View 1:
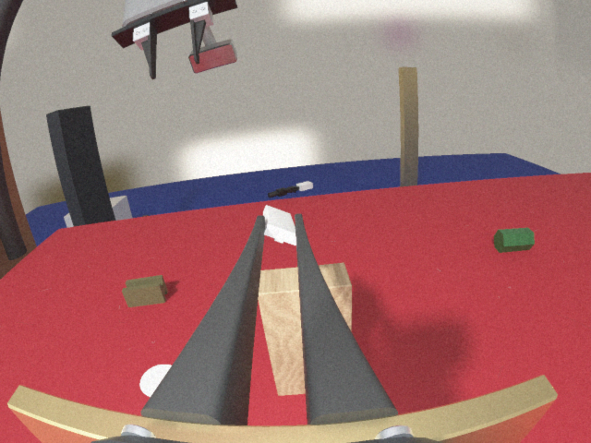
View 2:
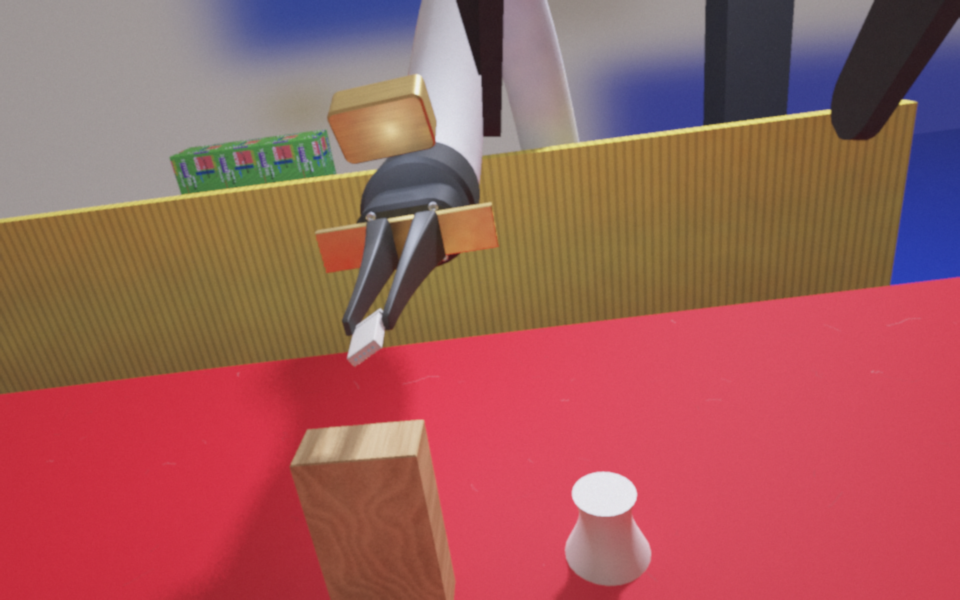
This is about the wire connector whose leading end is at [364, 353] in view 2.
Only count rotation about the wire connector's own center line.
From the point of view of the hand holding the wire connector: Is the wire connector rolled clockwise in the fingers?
yes
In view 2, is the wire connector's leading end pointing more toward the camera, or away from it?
toward
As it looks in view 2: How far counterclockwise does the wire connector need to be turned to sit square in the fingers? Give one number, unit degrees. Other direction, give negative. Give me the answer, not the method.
-26
